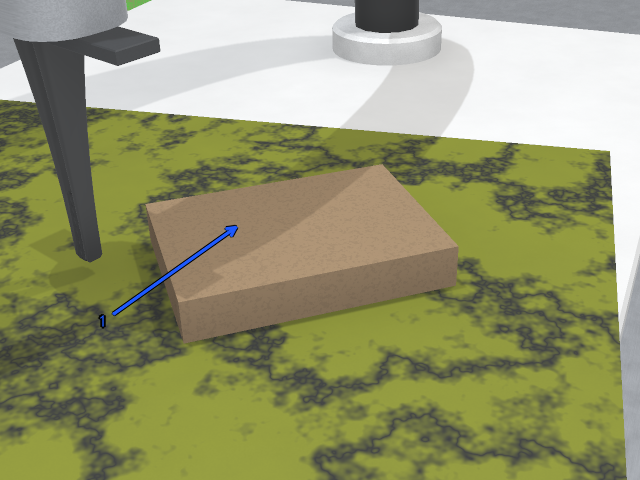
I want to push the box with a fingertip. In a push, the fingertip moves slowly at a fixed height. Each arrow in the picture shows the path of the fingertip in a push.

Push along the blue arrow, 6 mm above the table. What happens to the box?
It slides, and turns clockwise by about 30° (seen from above).
